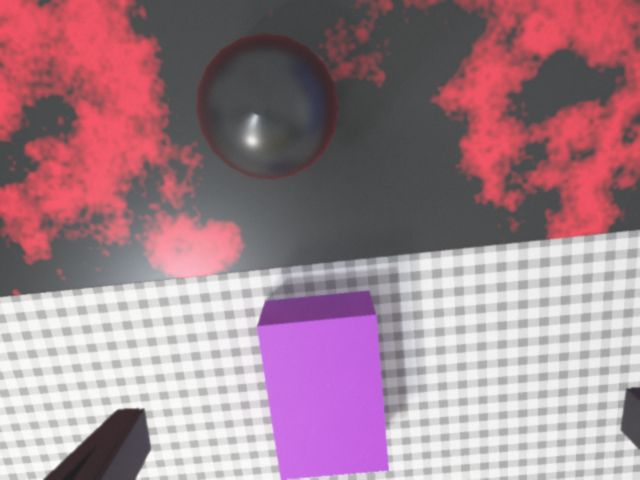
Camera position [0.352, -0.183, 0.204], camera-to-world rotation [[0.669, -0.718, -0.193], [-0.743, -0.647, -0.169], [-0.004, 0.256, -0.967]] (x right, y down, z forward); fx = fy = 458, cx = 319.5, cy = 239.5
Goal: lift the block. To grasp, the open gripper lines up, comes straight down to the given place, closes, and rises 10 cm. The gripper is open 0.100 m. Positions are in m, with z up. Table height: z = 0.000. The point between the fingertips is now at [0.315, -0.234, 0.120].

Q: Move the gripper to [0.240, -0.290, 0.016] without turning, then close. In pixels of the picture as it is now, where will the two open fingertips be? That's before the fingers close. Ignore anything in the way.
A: [226, 453] and [433, 444]

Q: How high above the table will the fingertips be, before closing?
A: 0.016 m

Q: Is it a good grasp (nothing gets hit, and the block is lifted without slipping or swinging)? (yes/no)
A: yes
